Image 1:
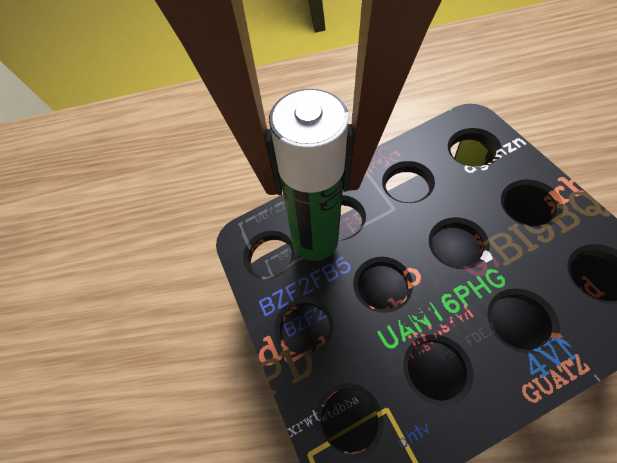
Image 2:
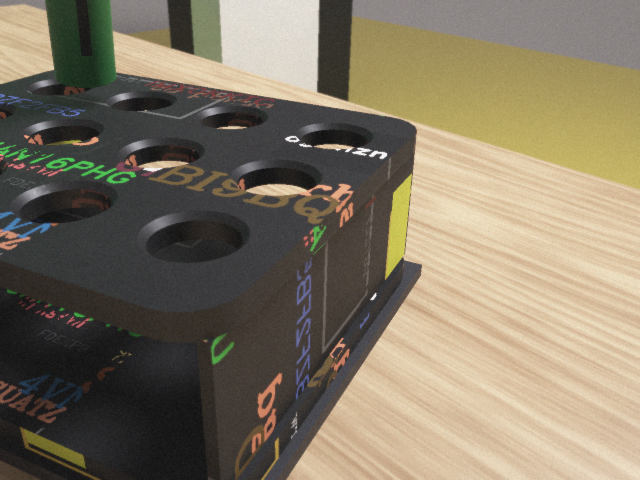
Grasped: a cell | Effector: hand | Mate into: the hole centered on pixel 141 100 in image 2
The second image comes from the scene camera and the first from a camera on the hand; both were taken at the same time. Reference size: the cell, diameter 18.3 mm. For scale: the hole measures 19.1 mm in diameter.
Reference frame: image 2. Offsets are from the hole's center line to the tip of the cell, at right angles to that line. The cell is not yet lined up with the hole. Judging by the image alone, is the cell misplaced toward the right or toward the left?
Toward the left
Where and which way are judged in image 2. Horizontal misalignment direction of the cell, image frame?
left
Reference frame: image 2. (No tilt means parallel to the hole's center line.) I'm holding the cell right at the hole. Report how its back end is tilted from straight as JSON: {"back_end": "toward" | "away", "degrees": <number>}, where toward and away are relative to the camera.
{"back_end": "toward", "degrees": 6}
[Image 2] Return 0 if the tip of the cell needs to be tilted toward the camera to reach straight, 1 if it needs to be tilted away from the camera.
0
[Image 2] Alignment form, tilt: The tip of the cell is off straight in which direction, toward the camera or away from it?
The tip is off straight by 6° away from the camera.
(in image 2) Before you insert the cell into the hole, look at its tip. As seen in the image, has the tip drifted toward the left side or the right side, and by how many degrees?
The left side, 2 degrees
